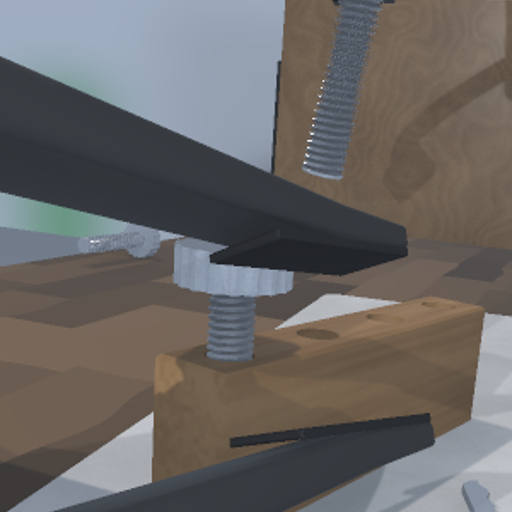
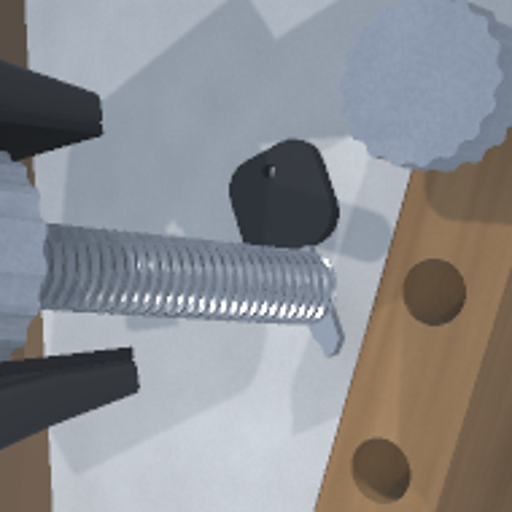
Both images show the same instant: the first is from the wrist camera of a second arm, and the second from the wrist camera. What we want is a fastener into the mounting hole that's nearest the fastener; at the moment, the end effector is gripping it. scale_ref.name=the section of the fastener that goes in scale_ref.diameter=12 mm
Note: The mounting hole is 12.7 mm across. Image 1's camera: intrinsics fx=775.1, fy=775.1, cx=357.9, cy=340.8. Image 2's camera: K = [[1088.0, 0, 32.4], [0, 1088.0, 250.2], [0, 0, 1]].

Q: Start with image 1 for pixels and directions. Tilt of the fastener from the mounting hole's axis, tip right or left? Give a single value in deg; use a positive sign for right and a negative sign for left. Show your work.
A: Tip at [321, 174]
30 mm back along its center line: [347, 61]
If it were straight, that would be at [330, 59]
The difference has a component of 16.7 px right
At about 3.79 px/mm, that's 16.7 / 3.79 = 4.4 mm
Its back end leans asin(4.4 / 30) = 8° that way, so its tip points left
Final answer: -8
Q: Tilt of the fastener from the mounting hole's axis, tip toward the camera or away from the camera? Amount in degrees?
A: away, 6 deg
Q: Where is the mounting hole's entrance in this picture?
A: [317, 334]
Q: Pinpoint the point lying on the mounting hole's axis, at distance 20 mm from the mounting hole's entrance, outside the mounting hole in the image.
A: [323, 265]
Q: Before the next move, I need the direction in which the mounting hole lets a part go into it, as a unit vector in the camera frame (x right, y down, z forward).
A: [-0.09, 0.97, 0.24]
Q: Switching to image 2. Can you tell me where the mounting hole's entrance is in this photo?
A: [433, 292]
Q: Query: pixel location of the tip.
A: [310, 288]
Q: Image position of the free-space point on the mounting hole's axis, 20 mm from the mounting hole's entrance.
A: [378, 291]
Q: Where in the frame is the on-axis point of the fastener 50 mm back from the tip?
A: [48, 266]
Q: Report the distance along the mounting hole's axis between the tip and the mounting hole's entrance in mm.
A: 45.2 mm
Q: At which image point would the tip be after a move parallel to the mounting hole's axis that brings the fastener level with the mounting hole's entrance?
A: [445, 290]
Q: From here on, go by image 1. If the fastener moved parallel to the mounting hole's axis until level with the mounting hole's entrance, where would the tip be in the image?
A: [309, 333]
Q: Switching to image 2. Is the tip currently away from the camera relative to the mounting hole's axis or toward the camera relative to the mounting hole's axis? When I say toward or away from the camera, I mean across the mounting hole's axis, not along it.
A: toward
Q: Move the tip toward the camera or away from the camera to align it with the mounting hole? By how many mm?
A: away, 2.4 mm
